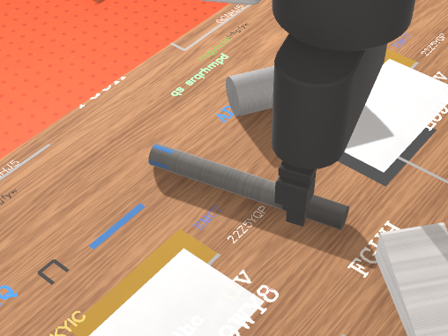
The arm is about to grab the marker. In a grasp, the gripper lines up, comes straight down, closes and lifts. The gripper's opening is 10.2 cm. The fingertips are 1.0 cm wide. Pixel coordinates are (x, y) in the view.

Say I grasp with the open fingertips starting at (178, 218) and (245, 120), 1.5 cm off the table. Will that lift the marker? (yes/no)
no
